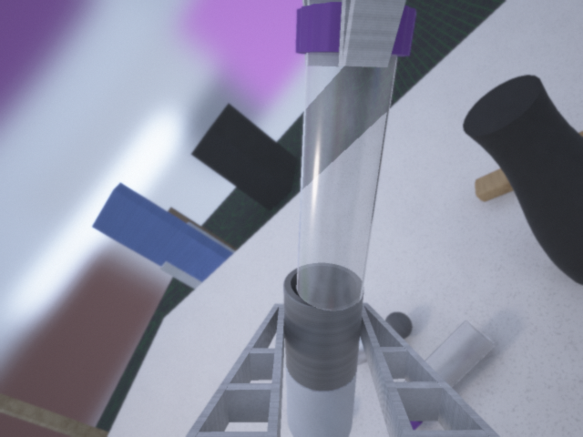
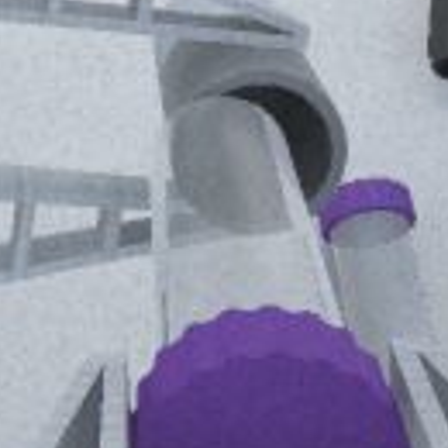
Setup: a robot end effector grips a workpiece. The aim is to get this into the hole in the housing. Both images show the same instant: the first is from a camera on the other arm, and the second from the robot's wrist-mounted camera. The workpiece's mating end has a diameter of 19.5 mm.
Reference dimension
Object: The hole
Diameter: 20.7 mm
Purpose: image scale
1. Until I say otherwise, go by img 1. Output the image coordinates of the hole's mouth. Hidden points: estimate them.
(323, 283)
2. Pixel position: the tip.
(329, 291)
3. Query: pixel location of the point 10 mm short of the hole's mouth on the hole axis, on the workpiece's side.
(324, 255)
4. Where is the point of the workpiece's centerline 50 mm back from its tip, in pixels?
(345, 116)
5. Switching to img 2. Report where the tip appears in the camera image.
(218, 159)
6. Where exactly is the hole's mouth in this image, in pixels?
(259, 153)
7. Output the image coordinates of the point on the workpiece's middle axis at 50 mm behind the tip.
(249, 348)
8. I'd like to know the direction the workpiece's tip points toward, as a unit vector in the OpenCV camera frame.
[0.00, -0.26, 0.97]
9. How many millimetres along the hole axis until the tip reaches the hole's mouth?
1.1 mm
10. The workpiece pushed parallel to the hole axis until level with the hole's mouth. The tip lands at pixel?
(217, 156)
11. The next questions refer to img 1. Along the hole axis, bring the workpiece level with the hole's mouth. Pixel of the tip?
(328, 294)
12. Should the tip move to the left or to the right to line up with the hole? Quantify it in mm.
Left, 1.8 mm
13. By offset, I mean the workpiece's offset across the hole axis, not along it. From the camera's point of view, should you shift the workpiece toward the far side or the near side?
The far side
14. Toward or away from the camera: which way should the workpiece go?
Away from the camera
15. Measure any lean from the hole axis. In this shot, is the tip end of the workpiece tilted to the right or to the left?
It's tilted to the left.
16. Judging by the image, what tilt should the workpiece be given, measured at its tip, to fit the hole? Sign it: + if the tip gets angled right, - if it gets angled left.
3°
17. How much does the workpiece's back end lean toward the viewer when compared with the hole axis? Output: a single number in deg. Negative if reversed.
+1
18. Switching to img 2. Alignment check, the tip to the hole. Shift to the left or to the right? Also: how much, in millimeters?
Right, 5.7 mm
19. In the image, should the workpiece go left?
No
